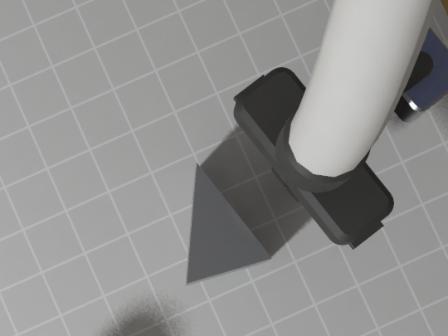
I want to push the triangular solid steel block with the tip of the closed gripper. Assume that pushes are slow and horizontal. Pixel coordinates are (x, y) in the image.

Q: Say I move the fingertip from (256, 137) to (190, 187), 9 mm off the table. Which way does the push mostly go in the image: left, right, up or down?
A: left

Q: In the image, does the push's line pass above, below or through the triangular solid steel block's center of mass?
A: Above it

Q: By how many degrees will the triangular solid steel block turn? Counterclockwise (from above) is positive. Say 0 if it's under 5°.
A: 21
